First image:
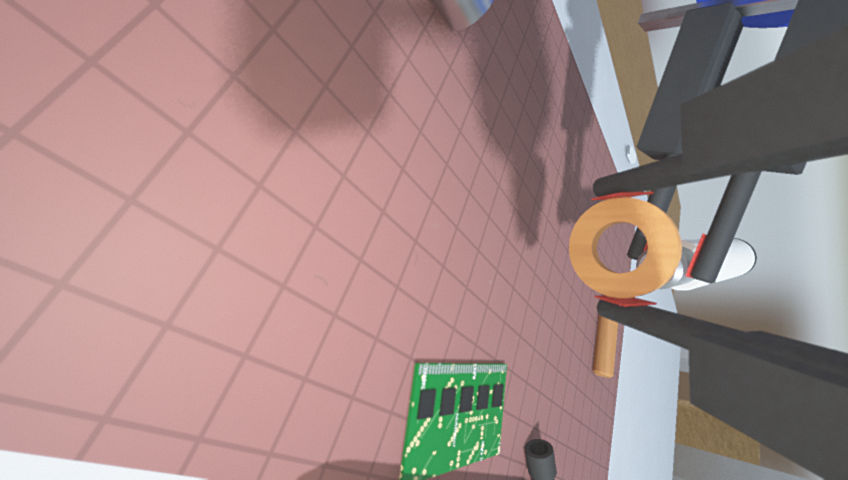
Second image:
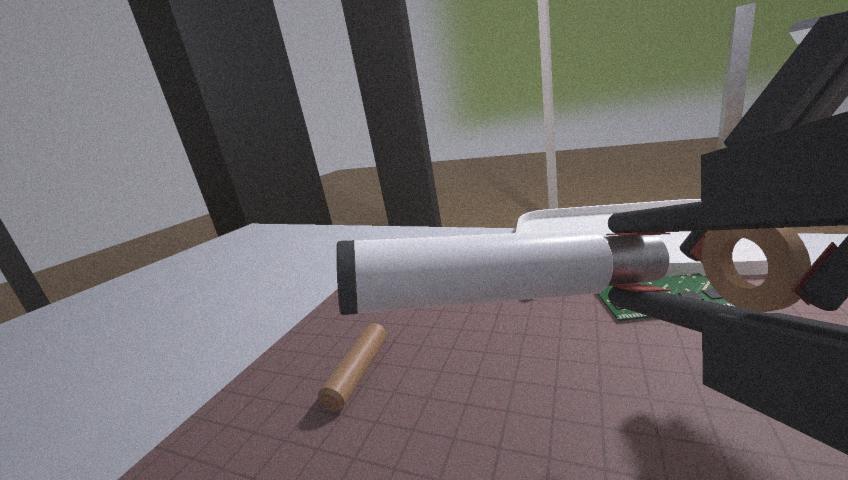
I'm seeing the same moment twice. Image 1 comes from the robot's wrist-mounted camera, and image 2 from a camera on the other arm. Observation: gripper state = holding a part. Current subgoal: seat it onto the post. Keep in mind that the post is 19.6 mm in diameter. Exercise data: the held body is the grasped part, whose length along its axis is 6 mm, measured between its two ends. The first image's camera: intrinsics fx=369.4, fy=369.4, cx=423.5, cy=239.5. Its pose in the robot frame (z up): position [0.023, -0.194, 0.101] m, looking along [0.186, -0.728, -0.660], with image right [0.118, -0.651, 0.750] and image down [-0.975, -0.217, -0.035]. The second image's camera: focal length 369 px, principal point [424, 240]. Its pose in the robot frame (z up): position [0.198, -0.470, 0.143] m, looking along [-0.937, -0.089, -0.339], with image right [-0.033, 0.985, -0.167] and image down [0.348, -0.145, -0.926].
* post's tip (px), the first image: [656, 268]
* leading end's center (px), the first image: [623, 247]
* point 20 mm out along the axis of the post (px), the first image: [637, 271]
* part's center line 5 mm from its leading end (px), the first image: [619, 247]
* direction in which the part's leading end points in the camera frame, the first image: [0.70, 0.06, 0.71]
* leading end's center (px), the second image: [742, 262]
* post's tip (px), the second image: [653, 257]
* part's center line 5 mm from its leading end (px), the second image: [753, 261]
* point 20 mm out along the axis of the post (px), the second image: [694, 254]
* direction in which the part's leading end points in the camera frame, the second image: [-0.99, 0.14, -0.08]
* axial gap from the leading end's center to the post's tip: 32 mm
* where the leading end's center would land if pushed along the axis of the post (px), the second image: [674, 267]
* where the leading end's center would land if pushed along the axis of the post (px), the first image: [654, 246]
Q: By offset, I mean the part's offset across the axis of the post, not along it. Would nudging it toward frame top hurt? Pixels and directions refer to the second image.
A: No
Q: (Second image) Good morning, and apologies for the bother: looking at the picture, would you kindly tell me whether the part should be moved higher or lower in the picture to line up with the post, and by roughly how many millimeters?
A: Higher, by 5 mm
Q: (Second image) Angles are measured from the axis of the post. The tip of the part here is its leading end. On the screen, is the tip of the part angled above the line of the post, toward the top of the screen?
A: No
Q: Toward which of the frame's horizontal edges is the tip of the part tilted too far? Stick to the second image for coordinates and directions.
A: Toward the bottom edge
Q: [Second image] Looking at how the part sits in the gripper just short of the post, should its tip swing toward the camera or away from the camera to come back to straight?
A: Its tip should swing 7° toward the camera.
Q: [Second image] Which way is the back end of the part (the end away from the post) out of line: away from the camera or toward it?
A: Toward it
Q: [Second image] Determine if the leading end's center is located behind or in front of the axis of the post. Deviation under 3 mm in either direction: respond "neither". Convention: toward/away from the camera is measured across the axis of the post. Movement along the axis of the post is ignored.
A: in front
